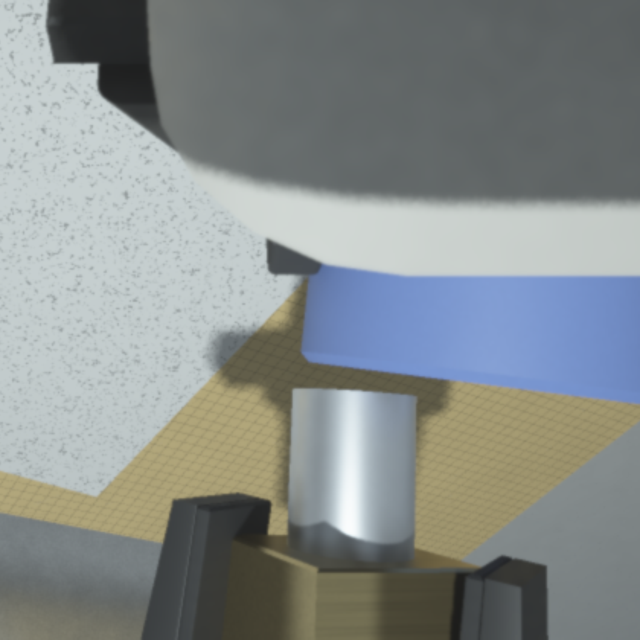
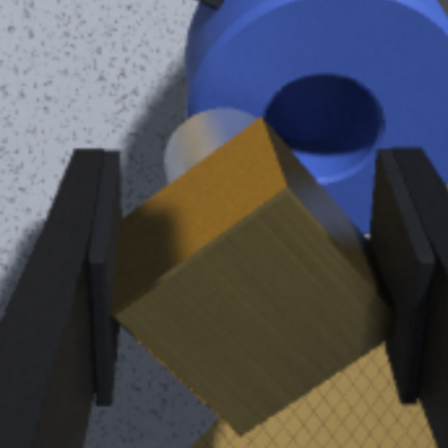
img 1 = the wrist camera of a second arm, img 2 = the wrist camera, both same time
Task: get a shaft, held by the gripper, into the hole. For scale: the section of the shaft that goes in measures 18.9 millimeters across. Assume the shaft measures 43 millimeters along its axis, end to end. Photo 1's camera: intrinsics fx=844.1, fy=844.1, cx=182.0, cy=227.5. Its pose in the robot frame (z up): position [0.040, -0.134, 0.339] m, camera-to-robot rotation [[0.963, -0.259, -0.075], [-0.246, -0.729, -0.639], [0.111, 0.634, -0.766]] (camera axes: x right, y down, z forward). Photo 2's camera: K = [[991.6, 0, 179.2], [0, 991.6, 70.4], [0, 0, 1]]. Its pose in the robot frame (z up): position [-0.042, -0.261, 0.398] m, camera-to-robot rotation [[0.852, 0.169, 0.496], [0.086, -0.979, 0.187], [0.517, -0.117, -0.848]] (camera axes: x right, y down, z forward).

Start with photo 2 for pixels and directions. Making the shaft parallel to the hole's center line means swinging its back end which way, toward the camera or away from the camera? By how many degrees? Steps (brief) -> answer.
Tip at (220, 158)
30 mm back along its center line: (247, 262)
If it were straight, that would be at (229, 268)
The difference has a component of 2.8 px toward the camera
At about 5.73 px/mm, that's 2.8 / 5.73 = 0.5 mm
Its back end leans asin(0.5 / 30) = 1° that way, so its tip points away from the camera
So: Away, 1°
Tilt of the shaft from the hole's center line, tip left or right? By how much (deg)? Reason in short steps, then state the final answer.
Tip at (220, 158)
30 mm back along its center line: (247, 262)
If it were straight, that would be at (229, 268)
The difference has a component of 18.8 px right
At about 7.05 px/mm, that's 18.8 / 7.05 = 2.7 mm
Its back end leans asin(2.7 / 30) = 5° that way, so its tip points left
So: Left, 5°
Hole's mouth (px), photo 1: (465, 381)
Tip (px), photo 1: (353, 392)
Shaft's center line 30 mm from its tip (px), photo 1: (348, 596)
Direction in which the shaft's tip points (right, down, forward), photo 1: [0.07, -0.98, 0.21]
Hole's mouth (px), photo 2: (321, 129)
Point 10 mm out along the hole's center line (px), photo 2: (329, 160)
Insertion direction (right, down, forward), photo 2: [-0.01, -0.44, 0.90]
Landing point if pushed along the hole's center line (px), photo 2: (219, 146)
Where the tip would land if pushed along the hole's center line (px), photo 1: (356, 367)
